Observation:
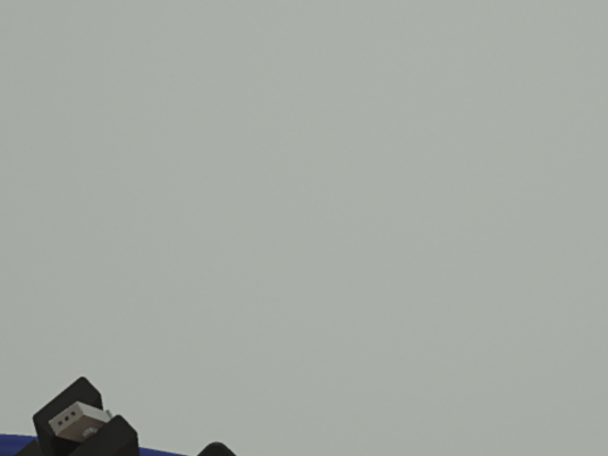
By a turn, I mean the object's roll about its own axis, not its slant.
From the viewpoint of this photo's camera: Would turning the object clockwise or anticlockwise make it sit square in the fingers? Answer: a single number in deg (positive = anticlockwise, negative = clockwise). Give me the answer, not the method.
11

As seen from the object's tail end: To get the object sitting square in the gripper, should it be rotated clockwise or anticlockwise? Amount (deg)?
clockwise, 11°
